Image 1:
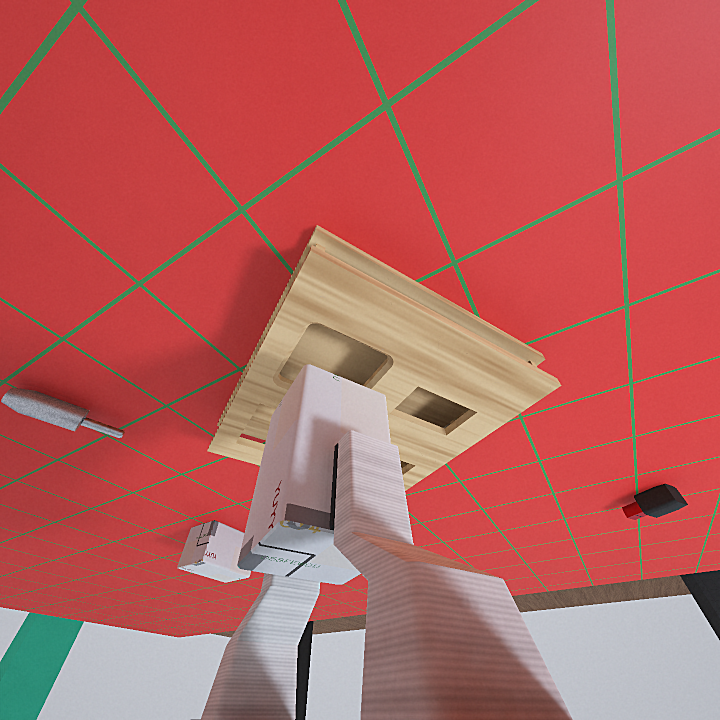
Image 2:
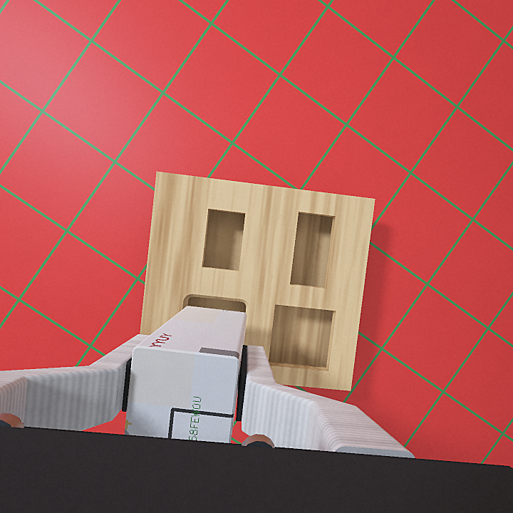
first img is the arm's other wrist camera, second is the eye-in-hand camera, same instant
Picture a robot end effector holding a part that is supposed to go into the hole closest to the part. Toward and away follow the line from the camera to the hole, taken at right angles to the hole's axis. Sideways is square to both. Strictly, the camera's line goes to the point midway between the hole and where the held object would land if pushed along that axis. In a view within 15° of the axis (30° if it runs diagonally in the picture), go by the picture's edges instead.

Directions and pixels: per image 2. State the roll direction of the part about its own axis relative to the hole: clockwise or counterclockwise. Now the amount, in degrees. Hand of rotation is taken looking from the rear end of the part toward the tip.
0 degrees
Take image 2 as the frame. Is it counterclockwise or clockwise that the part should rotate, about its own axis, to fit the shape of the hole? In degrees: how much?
0 degrees
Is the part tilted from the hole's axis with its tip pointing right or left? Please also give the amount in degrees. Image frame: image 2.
Right, 2 degrees
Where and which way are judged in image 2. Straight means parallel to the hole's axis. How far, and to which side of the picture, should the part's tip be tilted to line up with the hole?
2° to the left
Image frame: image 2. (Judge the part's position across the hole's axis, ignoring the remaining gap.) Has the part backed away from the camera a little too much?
No
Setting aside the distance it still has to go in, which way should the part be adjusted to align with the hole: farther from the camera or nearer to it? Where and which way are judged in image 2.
Farther
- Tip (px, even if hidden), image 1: (327, 406)
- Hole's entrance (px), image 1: (331, 371)
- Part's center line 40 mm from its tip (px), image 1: (318, 537)
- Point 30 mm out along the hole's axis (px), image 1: (325, 445)
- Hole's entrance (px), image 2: (213, 329)
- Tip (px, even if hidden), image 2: (212, 339)
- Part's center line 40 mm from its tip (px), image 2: (185, 393)
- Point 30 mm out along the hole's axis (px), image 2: (202, 355)
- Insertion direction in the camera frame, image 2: [-0.04, -0.03, 1.00]
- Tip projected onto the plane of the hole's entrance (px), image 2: (217, 328)
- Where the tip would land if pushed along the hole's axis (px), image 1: (330, 374)
